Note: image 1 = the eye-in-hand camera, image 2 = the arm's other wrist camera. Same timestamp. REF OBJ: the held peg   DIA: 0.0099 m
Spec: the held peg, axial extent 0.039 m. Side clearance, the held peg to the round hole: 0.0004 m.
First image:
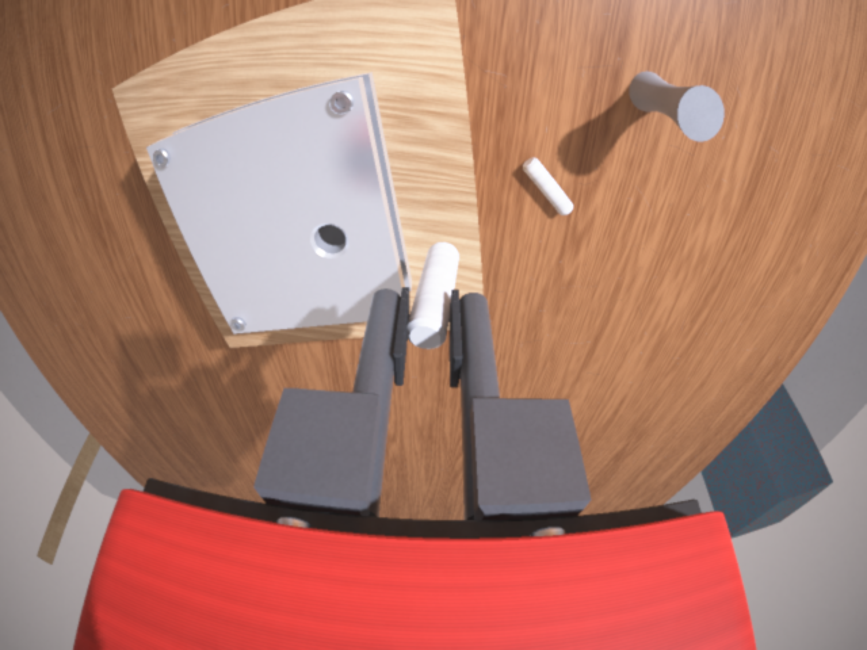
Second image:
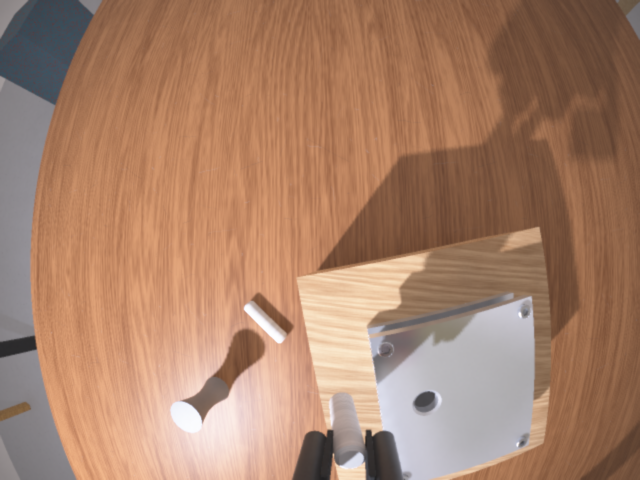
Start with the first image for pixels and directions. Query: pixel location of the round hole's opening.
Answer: [329, 241]
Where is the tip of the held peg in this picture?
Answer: [443, 254]
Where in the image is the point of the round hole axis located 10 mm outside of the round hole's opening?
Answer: [321, 257]
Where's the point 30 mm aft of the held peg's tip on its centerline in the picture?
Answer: [430, 313]
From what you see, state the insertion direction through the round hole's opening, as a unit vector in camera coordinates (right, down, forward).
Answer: [0.02, -0.66, 0.75]
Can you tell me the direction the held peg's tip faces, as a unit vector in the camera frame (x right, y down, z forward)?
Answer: [0.13, -0.65, 0.75]
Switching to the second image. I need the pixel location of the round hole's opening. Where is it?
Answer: [427, 403]
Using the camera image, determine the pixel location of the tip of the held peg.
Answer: [341, 401]
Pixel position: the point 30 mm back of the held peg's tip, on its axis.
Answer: [348, 442]
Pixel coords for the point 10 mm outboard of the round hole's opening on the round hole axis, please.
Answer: [432, 414]
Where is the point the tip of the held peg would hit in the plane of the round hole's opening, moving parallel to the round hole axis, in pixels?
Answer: [341, 400]
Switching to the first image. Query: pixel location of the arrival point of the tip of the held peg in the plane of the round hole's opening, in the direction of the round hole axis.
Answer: [443, 253]
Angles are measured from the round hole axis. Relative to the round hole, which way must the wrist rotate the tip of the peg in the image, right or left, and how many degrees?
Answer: Left, 6 degrees
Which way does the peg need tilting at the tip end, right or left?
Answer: Left
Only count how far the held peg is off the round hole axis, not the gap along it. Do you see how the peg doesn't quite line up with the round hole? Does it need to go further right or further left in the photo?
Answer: It needs to go further left.
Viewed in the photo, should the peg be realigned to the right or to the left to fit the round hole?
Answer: Left
